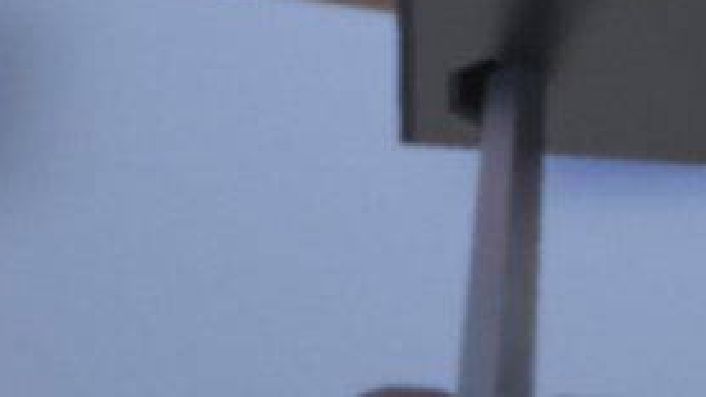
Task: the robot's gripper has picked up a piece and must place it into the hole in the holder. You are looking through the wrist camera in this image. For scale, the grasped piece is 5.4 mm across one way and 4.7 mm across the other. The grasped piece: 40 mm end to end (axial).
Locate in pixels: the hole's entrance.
(488, 93)
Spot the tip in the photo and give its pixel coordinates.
(517, 85)
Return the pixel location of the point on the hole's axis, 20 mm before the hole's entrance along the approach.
(447, 297)
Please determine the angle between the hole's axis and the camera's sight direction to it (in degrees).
41
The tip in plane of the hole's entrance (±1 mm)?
yes
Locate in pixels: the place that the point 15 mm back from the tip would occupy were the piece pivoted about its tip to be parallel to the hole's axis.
(493, 229)
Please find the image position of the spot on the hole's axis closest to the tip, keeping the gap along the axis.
(487, 97)
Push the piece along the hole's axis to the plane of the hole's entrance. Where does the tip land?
(518, 81)
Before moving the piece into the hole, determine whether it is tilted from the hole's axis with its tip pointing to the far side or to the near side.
near side
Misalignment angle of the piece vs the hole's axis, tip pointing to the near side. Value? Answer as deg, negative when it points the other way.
+7
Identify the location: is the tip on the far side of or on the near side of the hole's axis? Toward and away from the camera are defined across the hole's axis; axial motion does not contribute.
near side
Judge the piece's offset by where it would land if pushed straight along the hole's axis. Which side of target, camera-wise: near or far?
Near.
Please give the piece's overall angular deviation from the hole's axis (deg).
8
